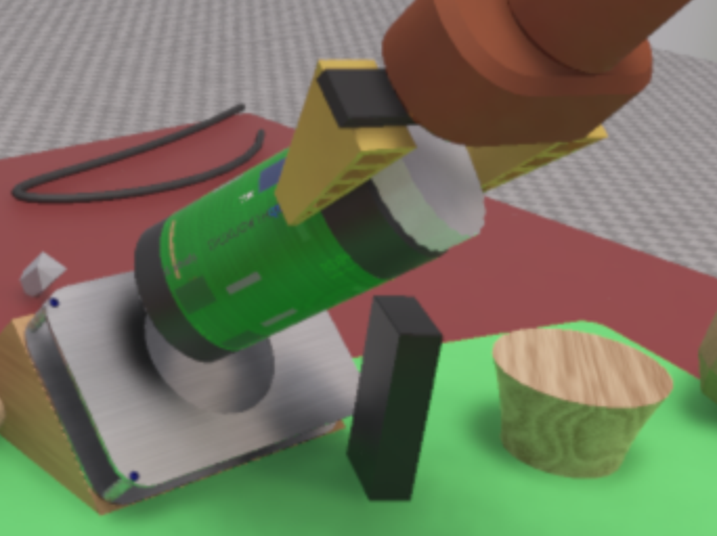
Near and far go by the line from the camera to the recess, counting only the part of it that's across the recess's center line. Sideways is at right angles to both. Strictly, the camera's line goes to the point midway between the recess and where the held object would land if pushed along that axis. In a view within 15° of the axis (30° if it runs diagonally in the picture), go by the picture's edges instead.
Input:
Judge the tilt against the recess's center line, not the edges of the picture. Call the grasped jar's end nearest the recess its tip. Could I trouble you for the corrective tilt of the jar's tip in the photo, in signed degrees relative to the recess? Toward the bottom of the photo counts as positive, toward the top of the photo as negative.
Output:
+12.8°

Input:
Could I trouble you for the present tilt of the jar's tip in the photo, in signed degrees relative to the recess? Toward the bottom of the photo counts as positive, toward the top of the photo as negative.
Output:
-12.8°

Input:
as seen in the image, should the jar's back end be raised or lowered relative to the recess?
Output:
it should be raised.

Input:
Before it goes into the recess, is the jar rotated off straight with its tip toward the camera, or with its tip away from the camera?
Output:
It's rotated with its tip toward the camera.

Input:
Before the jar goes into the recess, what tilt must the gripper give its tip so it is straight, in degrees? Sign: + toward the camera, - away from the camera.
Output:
-14.1°

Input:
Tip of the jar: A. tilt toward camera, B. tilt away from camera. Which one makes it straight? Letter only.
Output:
B

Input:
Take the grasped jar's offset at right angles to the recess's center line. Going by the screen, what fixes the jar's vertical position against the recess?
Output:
Bring it lower

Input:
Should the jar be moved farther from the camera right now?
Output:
Yes

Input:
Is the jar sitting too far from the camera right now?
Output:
No

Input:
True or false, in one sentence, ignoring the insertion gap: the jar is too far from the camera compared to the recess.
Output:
False, it is not too far from the camera.
